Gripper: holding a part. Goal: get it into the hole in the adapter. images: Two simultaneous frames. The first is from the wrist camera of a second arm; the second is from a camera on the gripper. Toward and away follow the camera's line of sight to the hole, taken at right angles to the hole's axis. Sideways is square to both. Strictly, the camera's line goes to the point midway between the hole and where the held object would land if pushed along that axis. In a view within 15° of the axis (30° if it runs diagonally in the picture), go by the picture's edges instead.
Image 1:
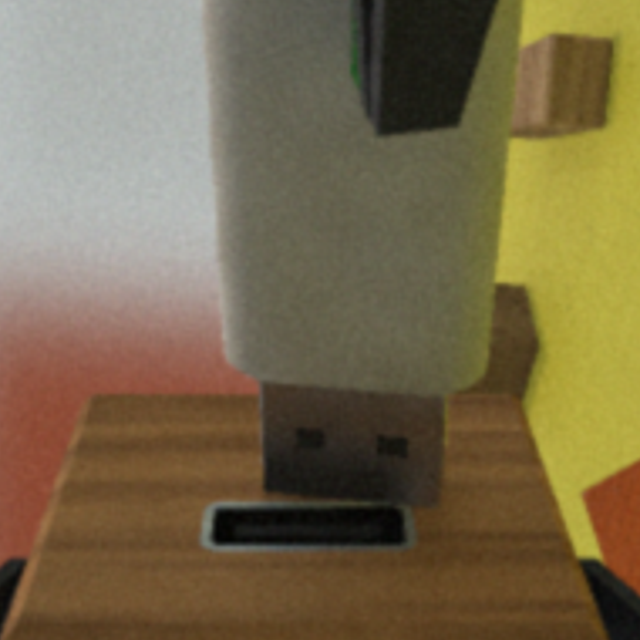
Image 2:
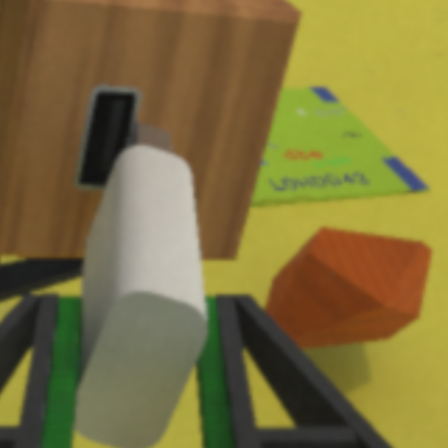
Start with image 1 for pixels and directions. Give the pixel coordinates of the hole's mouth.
[308, 525]
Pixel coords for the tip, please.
[354, 479]
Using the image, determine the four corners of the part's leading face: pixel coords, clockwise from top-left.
[272, 448], [444, 463], [439, 511], [262, 494]
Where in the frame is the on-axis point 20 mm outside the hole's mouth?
[308, 235]
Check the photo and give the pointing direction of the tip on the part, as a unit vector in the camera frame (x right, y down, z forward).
[0.01, 0.75, 0.66]
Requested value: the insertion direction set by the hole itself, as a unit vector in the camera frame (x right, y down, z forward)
[0.00, 0.92, 0.39]
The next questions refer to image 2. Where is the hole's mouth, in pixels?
[107, 139]
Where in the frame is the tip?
[137, 168]
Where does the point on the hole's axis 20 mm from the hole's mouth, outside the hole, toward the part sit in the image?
[160, 219]
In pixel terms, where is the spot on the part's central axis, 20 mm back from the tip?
[137, 243]
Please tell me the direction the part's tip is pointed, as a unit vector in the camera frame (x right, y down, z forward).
[0.02, -0.38, 0.92]
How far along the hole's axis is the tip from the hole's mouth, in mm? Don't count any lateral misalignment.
1.2 mm
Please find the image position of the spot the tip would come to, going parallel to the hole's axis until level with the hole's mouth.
[134, 163]
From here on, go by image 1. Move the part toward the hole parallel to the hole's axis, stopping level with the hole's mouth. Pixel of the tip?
[353, 495]
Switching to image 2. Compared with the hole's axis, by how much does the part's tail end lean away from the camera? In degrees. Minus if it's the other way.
-13
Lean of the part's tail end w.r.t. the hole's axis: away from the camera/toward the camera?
Toward
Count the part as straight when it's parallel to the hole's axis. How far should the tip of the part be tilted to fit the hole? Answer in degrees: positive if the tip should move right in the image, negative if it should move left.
-13°
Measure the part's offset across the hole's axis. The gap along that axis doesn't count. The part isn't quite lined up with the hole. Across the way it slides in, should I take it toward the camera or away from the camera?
toward
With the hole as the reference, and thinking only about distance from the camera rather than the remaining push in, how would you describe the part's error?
Further from the camera than the target
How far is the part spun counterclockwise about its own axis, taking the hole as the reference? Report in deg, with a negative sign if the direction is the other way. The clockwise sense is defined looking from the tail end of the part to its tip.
-8
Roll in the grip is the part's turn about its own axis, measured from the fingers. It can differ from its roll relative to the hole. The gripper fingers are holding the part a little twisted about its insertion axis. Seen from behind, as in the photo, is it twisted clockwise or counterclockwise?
Clockwise
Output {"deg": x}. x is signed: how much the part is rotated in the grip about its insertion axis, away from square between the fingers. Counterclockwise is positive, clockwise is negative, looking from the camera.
{"deg": -20}
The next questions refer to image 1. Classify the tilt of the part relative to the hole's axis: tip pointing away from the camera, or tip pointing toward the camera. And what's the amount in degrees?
Away, 18 degrees
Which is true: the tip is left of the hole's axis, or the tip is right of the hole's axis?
Right
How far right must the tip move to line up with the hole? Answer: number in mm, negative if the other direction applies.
-3.0
